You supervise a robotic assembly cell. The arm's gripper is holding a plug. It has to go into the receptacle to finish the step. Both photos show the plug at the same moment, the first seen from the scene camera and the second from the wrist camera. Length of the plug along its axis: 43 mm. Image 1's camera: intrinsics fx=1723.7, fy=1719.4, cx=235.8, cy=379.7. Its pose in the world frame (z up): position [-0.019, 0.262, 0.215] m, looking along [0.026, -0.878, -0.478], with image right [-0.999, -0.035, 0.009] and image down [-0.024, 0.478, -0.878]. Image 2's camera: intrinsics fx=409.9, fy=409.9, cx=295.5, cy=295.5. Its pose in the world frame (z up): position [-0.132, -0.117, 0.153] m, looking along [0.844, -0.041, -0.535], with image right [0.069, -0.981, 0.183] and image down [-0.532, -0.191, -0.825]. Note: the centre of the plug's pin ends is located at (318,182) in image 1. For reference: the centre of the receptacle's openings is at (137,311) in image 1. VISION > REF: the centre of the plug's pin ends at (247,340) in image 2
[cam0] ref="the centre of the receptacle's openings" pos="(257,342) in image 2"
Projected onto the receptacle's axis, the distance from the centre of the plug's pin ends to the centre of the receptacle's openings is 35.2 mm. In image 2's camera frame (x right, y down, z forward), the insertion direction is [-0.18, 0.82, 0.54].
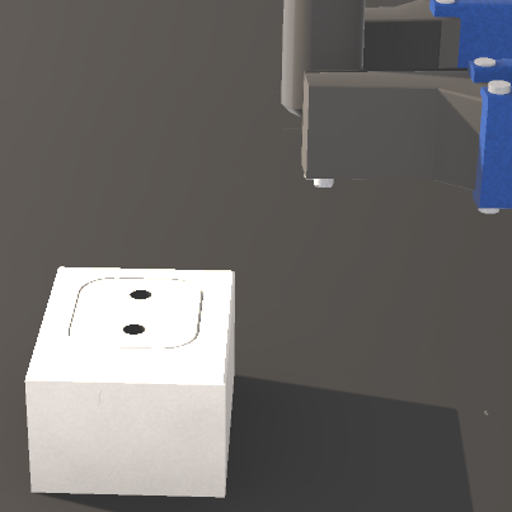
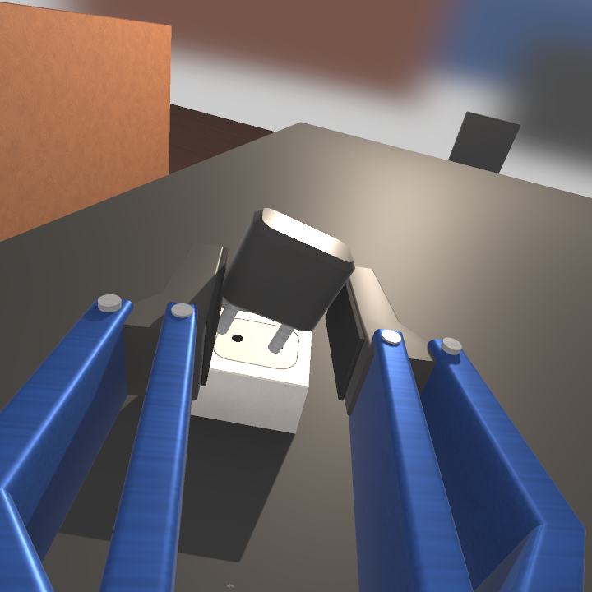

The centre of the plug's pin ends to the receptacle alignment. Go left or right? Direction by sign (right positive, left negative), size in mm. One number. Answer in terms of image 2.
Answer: 4.1
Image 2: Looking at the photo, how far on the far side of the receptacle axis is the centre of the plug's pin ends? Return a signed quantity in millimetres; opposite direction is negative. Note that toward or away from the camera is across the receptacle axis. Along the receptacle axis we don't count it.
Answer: -42.4
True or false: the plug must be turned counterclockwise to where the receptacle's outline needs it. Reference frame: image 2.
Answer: False
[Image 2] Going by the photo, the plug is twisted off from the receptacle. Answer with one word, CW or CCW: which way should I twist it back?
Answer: CW
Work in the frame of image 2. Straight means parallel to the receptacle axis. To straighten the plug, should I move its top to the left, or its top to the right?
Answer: Top to the left
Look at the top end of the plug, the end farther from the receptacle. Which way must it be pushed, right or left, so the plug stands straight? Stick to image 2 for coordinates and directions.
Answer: Left
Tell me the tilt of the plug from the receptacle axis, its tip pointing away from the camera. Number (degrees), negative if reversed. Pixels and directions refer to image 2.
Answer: 1
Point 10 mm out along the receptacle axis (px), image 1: (136,274)
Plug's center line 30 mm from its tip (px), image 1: (322,50)
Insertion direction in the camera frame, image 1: [-0.01, 0.88, 0.48]
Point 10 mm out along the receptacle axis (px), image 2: (260,325)
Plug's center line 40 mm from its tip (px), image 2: (303,244)
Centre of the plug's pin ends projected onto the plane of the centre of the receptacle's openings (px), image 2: (236,412)
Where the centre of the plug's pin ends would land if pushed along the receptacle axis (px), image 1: (313,319)
